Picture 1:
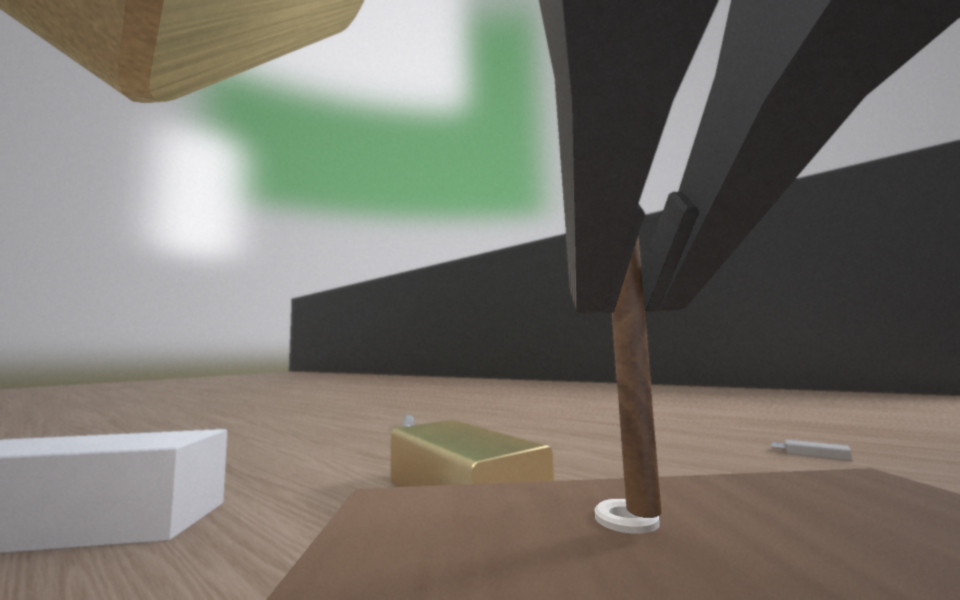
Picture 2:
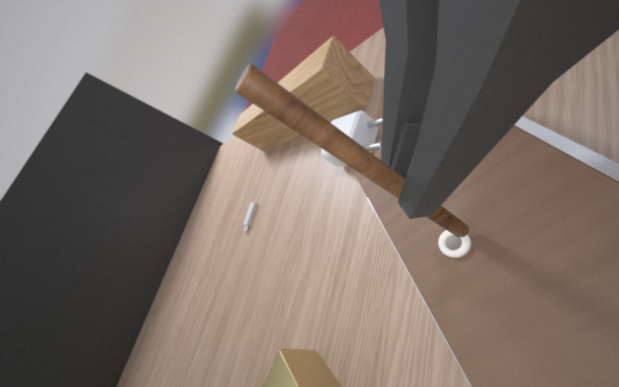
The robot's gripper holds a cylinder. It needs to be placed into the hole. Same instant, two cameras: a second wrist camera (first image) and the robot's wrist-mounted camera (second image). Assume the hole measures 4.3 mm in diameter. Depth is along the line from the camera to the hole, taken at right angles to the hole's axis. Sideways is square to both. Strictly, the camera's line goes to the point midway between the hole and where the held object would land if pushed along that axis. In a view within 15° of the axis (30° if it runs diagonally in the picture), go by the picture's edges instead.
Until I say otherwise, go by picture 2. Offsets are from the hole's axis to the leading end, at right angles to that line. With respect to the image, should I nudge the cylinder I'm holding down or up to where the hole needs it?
down

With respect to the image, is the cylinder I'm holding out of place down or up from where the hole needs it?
up

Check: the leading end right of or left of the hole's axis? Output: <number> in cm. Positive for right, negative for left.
0.3

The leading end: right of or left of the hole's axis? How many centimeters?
right, 0.3 cm
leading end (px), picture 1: [643, 511]
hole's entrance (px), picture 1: [625, 509]
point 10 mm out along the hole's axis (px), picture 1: [620, 431]
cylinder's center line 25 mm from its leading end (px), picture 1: [627, 310]
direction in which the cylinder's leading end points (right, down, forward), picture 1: [0.03, 0.99, -0.13]
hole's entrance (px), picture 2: [452, 241]
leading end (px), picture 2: [460, 230]
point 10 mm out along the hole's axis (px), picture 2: [434, 230]
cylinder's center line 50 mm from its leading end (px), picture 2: [322, 133]
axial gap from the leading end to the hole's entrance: 0.1 cm
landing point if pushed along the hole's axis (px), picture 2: [462, 231]
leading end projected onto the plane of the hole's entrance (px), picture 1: [644, 521]

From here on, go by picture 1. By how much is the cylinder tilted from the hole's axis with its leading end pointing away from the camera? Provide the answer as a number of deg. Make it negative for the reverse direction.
0.0
